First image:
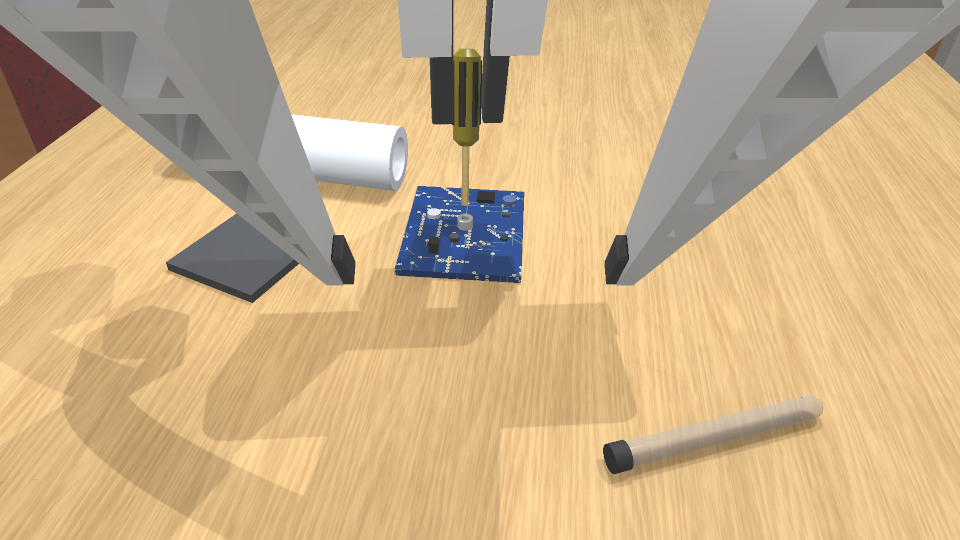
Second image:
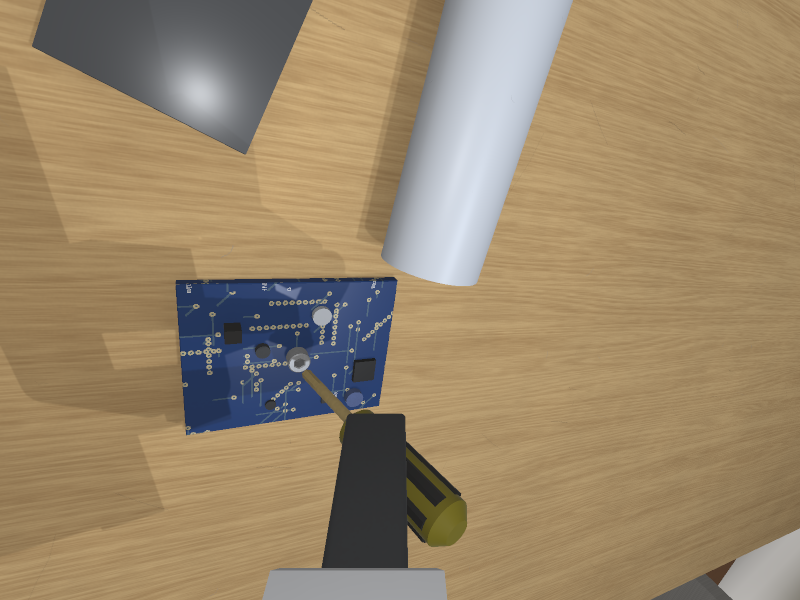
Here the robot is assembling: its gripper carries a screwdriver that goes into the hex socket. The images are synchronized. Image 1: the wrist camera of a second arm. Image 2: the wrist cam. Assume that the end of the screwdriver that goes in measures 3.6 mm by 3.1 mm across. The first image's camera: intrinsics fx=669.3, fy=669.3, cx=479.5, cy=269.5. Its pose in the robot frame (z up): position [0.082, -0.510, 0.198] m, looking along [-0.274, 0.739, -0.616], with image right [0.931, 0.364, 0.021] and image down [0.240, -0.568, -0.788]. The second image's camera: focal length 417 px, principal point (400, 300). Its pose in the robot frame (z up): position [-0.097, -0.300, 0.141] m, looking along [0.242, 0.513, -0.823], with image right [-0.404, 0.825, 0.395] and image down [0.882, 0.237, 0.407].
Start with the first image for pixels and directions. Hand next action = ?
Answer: Tilt the screwdriver's rear end 15° toward the viewer, pivoting on its tip. Turn it 9° clockwise, as seen from its rear end. Move the screwdriver 0.8 mm toward the viewer. Then guide it straight in.
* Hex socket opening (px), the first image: (465, 217)
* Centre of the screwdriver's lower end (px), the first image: (465, 205)
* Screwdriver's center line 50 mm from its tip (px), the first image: (466, 104)
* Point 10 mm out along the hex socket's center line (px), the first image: (465, 200)
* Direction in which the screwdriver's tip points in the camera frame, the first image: [-0.02, 0.92, 0.39]
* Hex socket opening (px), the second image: (299, 363)
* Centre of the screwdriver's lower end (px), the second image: (305, 373)
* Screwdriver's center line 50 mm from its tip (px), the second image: (391, 463)
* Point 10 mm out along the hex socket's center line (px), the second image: (305, 379)
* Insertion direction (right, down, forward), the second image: [-0.40, -0.41, 0.82]
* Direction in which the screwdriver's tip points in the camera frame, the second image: [-0.62, -0.37, 0.69]
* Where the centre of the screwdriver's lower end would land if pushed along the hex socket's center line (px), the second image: (302, 362)
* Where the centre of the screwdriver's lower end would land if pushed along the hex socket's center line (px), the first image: (464, 216)
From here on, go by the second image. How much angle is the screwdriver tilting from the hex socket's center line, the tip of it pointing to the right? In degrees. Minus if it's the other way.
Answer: -14
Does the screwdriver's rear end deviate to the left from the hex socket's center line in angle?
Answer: No
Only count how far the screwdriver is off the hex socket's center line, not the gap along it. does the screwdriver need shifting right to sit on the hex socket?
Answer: no
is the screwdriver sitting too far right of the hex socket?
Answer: yes
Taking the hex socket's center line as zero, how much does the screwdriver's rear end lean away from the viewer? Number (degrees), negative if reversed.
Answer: 4
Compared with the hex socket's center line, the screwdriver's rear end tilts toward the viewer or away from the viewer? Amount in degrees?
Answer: Away, 4°
